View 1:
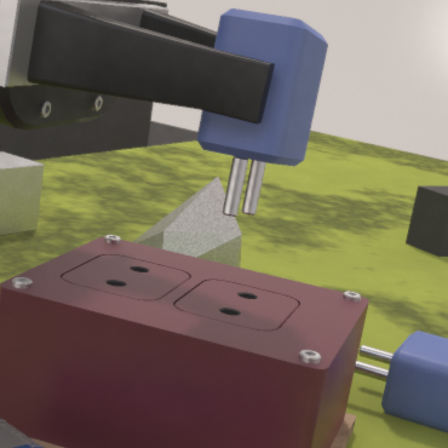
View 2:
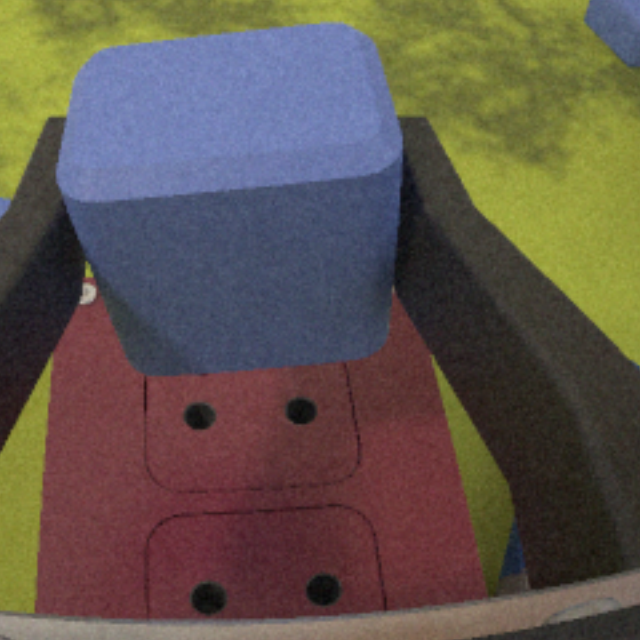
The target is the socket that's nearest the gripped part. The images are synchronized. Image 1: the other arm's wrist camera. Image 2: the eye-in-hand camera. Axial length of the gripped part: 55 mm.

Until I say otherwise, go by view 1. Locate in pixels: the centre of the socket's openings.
(238,303)
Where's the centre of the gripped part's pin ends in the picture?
(239,214)
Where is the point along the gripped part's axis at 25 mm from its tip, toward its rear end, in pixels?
(256,128)
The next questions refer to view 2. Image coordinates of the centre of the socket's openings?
(250,413)
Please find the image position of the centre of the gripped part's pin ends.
(263,361)
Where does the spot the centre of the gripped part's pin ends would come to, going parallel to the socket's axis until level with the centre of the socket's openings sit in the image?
(253,433)
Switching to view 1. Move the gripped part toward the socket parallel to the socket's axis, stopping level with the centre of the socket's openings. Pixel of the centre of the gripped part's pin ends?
(224,300)
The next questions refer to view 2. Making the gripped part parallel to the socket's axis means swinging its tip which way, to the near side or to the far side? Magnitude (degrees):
near side, 2°
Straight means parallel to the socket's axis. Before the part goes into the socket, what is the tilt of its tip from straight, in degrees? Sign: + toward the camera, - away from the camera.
-2°
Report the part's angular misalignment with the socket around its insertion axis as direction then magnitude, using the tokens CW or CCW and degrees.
CW 2
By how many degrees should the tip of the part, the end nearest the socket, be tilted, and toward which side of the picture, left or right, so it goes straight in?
8° to the left
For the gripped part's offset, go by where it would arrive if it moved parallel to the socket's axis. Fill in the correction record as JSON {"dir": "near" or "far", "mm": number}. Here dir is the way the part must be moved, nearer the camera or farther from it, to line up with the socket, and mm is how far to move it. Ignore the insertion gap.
{"dir": "far", "mm": 4.2}
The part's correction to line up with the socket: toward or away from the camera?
Away
